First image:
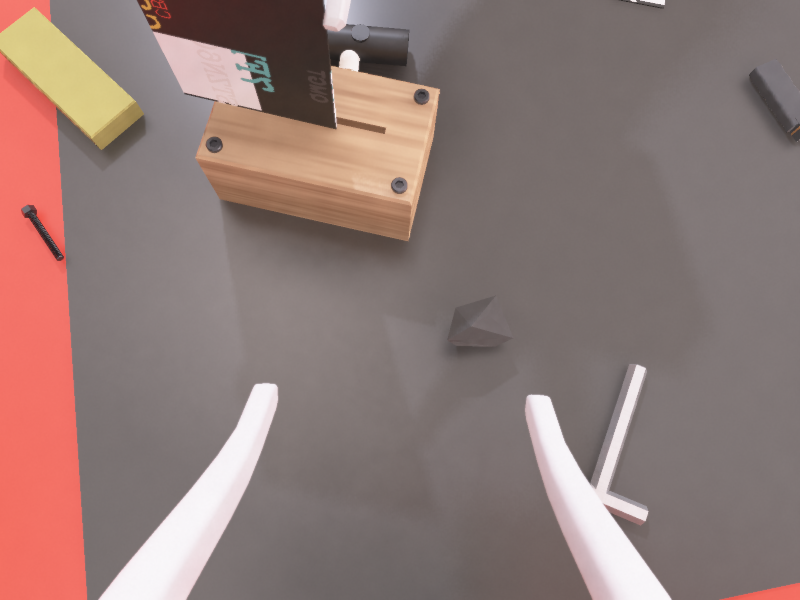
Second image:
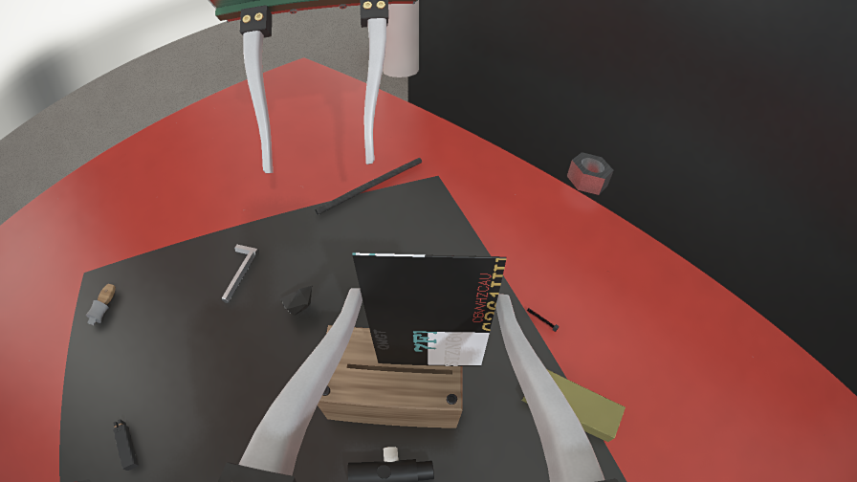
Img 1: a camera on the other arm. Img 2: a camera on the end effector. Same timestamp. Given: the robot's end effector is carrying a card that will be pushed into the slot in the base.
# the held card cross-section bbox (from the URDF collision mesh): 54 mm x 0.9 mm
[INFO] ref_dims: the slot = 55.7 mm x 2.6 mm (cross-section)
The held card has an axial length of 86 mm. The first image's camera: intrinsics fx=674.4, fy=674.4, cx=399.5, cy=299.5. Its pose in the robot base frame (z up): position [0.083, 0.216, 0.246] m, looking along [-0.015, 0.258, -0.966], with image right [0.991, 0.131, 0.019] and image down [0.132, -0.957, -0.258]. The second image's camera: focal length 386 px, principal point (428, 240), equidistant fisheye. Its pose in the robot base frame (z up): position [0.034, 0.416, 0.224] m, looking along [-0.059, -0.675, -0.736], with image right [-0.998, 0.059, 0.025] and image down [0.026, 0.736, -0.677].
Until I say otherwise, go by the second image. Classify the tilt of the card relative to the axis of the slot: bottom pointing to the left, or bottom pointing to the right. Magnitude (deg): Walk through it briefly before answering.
Bottom at (429, 365)
50 mm back along its center line: (429, 313)
If it were straight, that would be at (432, 315)
The difference has a component of 3.4 px to the left
At about 2.4 px/mm, that's 3.4 / 2.4 = 1.4 mm
Its upper end leans asin(1.4 / 50) = 2° that way, so its bottom points to the right
=> right, 2°
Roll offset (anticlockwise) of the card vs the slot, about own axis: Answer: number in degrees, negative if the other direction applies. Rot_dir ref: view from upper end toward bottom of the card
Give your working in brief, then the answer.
Across its bottom, its midline runs from (380, 363) to (478, 365)
Matched to the slot, that would run from (380, 363) to (478, 365)
So it's rolled about 0°
=> 0
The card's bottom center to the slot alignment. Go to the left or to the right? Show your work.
Bottom at (429, 365), slot at (399, 369)
Gap along the axis ≈ 1.0 mm
Pushed straight in, it lands at (429, 365)
Its miss has a component of 30.3 px to the right
Scale that way ≈ 1.91 px/mm
Offset = 30.3 / 1.91 = 15.9 mm
=> left
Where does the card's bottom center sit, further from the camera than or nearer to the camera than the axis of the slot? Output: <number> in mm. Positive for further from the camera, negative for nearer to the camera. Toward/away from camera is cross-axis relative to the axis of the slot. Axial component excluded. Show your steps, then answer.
The second image: bottom at (429, 365), slot at (399, 369)
The first image: bottom at (260, 111), slot at (307, 113)
Let g be the gap along the axis, d the offset away from the second image's camera, and s the offset to the right in the second image
s ≈ 15.9 mm
In the second image it looks 1.0 mm out along the axis: 0.4 g + 0.91 d - 0.09 s = 1.0
In the first image it looks 3.8 mm out along the axis: 0.51 g - 0.8 d + 0.32 s = 3.8
Solving: g = 1.0 mm, d = 2.2 mm
=> 2.2
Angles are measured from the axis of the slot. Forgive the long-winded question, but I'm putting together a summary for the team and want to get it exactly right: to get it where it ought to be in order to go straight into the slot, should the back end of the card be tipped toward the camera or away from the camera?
Toward
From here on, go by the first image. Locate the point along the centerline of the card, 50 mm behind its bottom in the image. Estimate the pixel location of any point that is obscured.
(232, 19)
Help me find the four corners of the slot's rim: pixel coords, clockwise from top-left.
(231, 94), (386, 127), (384, 134), (229, 100)
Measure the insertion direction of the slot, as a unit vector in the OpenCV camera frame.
[-0.02, 0.26, 0.97]
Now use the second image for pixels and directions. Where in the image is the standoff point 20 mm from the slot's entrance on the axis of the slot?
(397, 353)
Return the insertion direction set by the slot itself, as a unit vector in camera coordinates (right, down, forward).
[-0.03, 0.68, 0.74]
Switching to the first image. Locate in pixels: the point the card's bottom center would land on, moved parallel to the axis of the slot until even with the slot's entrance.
(261, 112)
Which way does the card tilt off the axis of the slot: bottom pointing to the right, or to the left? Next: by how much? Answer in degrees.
left, 1°
